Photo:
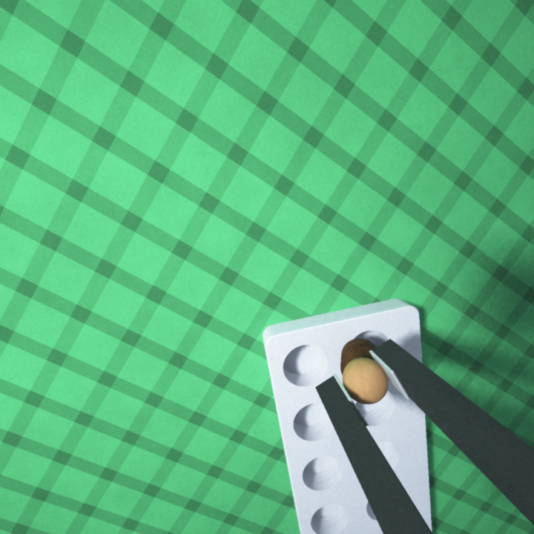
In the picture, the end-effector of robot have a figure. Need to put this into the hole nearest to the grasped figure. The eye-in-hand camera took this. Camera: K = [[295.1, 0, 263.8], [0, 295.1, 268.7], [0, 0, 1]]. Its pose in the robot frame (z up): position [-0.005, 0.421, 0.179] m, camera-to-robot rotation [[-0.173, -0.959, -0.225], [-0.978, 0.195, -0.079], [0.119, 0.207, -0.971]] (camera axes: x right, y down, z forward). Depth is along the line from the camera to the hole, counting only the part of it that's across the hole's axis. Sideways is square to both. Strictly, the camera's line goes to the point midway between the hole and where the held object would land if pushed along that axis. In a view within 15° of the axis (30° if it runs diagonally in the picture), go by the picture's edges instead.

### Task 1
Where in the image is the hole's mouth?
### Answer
[369, 351]
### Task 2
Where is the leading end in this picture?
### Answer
[360, 356]
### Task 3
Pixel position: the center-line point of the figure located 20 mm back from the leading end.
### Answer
[362, 369]
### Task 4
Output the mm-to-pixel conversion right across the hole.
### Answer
2.1
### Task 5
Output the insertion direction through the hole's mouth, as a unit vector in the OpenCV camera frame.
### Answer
[-0.12, -0.21, 0.97]
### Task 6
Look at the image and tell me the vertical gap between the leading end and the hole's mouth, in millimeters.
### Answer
4 mm
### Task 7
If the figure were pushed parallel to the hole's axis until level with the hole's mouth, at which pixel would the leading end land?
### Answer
[356, 352]
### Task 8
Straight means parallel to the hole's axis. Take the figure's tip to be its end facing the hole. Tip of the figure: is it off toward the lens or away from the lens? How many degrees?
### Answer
Away from the lens, 26°
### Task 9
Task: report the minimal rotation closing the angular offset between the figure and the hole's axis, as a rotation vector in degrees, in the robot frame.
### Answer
[20, -18, 0]
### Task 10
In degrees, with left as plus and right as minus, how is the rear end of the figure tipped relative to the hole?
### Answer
+7°
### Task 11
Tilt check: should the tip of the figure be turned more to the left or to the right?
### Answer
left
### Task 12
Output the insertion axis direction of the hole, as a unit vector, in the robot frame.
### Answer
[0.00, 0.00, -1.00]
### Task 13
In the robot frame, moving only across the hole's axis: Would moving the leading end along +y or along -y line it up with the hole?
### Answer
-y
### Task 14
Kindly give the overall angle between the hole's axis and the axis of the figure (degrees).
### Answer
26°
